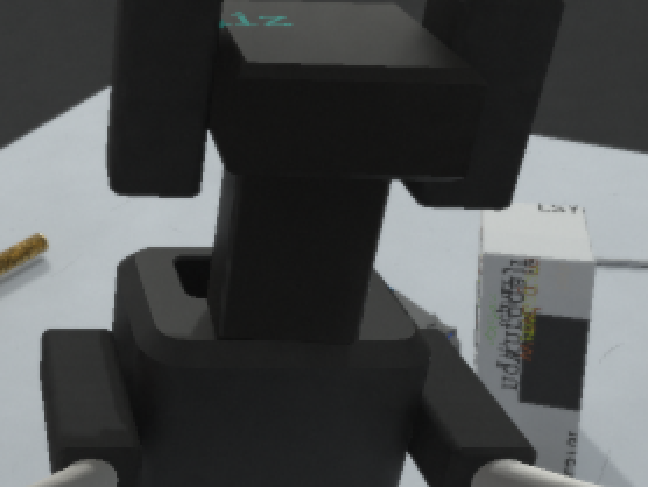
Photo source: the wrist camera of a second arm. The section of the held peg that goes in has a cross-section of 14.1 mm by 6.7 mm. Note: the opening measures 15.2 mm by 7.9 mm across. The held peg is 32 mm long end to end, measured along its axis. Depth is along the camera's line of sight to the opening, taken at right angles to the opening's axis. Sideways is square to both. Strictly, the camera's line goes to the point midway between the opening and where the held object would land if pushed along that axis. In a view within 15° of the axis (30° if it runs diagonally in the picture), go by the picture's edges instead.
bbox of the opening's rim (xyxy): [172, 256, 327, 296]
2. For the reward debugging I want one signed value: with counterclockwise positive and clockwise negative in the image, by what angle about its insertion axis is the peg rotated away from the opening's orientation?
-4.5°
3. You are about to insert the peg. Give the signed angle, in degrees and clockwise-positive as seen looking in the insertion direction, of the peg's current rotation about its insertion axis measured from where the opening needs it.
+4.5°
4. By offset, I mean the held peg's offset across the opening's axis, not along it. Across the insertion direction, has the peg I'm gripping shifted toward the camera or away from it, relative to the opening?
It has shifted toward the camera.
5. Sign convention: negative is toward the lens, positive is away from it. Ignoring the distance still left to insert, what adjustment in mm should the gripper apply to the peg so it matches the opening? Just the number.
9
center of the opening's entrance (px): [247, 276]
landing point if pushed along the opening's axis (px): [278, 328]
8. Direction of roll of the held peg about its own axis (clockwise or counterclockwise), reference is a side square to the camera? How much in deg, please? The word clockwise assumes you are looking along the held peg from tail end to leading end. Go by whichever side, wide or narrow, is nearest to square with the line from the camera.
18.2 degrees counterclockwise
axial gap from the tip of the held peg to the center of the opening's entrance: 0 mm
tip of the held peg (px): [279, 324]
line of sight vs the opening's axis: 57.8 degrees
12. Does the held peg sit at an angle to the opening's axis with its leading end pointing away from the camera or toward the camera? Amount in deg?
0.0 degrees
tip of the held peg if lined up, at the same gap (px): [248, 272]
